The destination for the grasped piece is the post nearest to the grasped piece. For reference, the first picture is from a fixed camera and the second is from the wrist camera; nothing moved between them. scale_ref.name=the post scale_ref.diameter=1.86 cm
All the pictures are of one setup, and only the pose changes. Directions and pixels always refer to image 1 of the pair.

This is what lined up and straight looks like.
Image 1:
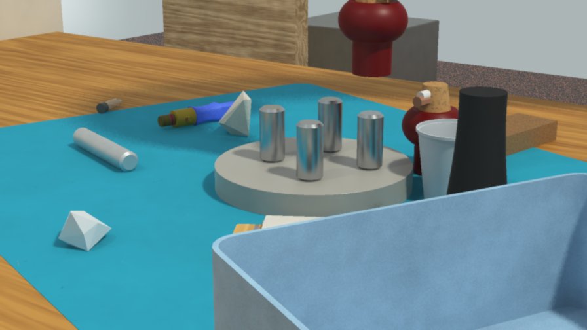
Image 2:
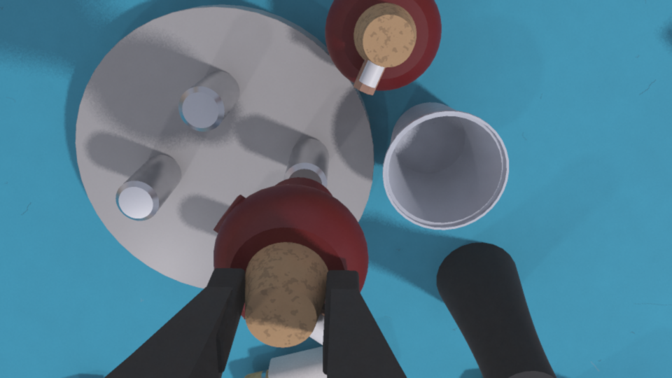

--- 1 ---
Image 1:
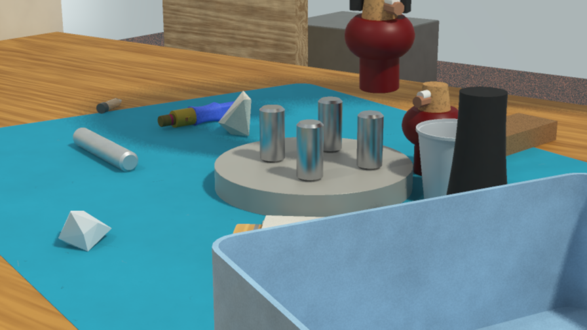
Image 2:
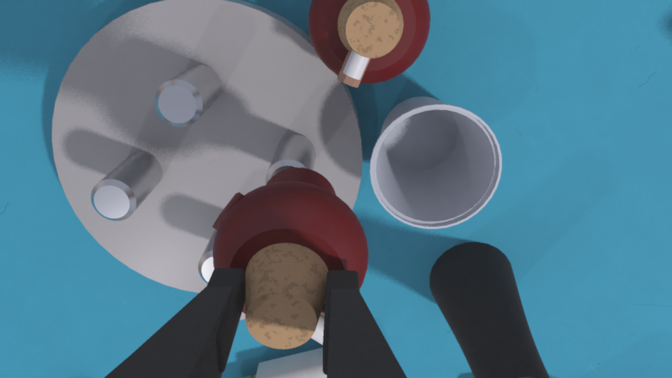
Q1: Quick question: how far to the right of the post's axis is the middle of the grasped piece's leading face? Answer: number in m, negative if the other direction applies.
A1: 0.0055
